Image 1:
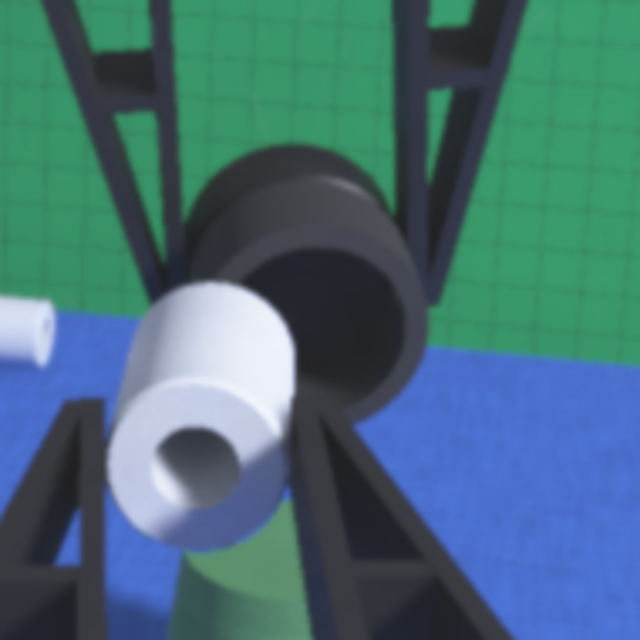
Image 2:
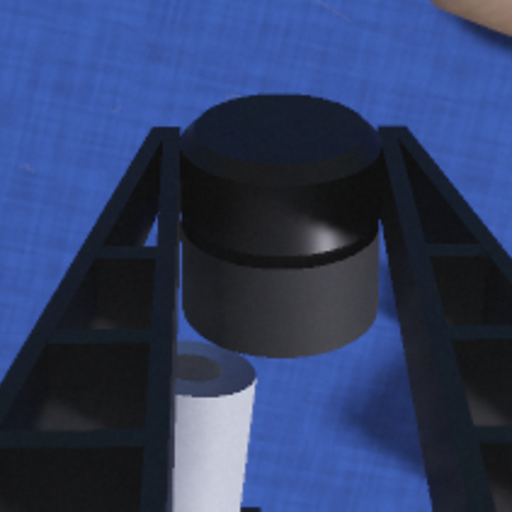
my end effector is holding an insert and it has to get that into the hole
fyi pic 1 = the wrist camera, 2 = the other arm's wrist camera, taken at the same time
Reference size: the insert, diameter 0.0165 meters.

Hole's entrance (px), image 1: (313, 332)
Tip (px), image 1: (211, 361)
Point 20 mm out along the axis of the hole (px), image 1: (339, 430)
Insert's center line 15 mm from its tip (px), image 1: (203, 417)
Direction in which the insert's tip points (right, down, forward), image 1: [0.07, -0.21, 0.98]
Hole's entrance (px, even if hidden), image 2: (280, 303)
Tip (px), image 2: (191, 367)
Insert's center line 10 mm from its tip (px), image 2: (182, 442)
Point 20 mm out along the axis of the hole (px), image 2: (279, 441)
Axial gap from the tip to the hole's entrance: 7.8 mm
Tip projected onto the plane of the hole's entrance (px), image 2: (190, 312)
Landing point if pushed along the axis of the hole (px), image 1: (205, 325)

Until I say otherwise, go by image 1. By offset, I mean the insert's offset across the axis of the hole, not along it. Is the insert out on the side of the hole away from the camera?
No

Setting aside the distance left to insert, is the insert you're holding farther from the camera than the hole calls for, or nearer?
Nearer

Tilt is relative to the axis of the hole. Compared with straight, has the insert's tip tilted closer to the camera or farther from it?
Farther from the camera.

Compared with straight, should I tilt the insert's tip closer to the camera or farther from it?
Closer to the camera.

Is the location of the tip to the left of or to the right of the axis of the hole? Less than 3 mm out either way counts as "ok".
Left

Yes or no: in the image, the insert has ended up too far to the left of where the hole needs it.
Yes

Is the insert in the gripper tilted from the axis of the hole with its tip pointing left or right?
Right

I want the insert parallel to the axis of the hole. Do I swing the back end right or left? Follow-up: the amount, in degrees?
6 deg right
